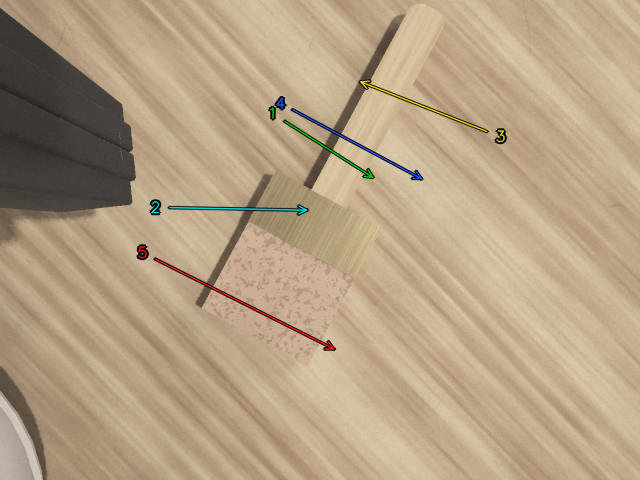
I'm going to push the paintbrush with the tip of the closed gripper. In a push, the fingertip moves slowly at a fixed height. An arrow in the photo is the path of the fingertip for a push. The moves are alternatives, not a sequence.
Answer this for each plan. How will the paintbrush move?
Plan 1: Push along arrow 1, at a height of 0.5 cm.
It slides, and turns clockwise by about 25° (seen from above).
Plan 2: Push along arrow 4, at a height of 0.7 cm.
It slides, and turns clockwise by about 35° (seen from above).
